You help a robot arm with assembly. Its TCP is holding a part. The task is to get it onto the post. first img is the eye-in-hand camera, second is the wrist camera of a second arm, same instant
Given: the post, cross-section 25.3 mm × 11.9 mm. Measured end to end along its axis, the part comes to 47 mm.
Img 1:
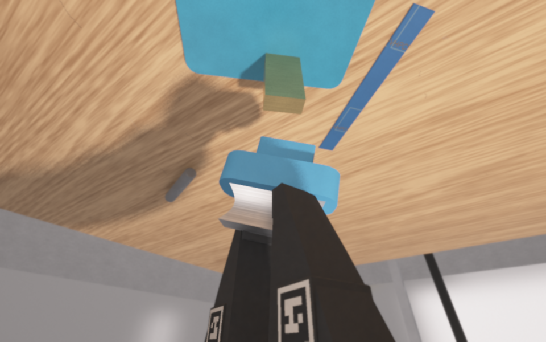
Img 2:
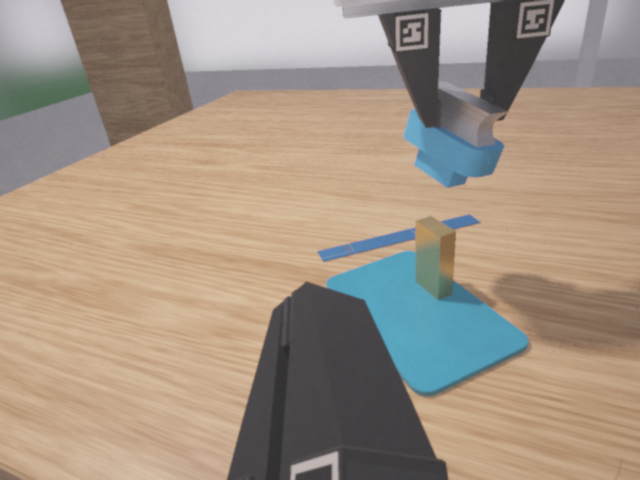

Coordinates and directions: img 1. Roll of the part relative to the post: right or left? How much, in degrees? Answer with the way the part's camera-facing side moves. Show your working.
Across its leading end, its midline runs from (261, 143) to (313, 153)
Matched to the post, that would run from (261, 141) to (313, 154)
So it's rolled about 8° left
Answer: Left, 8 degrees
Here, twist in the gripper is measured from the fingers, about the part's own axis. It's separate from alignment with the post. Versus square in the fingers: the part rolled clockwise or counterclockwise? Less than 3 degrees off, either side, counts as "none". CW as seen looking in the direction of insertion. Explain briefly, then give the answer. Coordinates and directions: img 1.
Across its leading end, its midline runs from (261, 143) to (313, 153)
Square in the fingers, that would run from (264, 136) to (308, 159)
So it's rolled about 31° counterclockwise
Answer: Counterclockwise
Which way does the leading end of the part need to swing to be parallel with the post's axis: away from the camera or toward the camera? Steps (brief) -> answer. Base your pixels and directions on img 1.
Leading end at (287, 148)
30 mm back along its center line: (276, 198)
If it were straight, that would be at (290, 195)
The difference has a component of 4.3 px away from the camera
At about 1.04 px/mm, that's 4.3 / 1.04 = 4.1 mm
Its back end leans asin(4.1 / 30) = 8° that way, so its leading end points toward the camera
Answer: Away
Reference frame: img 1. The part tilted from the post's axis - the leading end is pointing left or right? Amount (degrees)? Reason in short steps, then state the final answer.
Leading end at (287, 148)
30 mm back along its center line: (276, 198)
If it were straight, that would be at (290, 195)
The difference has a component of 14.2 px left
At about 2.05 px/mm, that's 14.2 / 2.05 = 6.9 mm
Its back end leans asin(6.9 / 30) = 13° that way, so its leading end points right
Answer: Right, 13 degrees
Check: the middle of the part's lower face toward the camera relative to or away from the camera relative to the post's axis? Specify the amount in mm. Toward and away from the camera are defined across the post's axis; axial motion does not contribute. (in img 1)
Away, 2.4 mm
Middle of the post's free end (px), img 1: (283, 105)
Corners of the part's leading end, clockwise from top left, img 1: (260, 135), (316, 144), (311, 160), (262, 151)
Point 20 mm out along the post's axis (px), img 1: (285, 127)
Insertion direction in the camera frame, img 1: [-0.01, -0.81, 0.59]
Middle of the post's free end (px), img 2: (435, 225)
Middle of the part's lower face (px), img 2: (439, 174)
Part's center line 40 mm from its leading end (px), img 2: (461, 109)
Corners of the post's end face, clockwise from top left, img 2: (415, 220), (430, 215), (456, 231), (440, 237)
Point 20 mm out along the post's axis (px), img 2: (436, 197)
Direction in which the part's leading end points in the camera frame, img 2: [-0.15, 0.80, 0.58]
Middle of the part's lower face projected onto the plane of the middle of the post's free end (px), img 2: (437, 224)
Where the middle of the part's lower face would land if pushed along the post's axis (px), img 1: (284, 108)
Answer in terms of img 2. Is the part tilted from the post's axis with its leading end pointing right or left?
Left
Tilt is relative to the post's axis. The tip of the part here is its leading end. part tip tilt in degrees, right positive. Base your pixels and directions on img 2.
-15
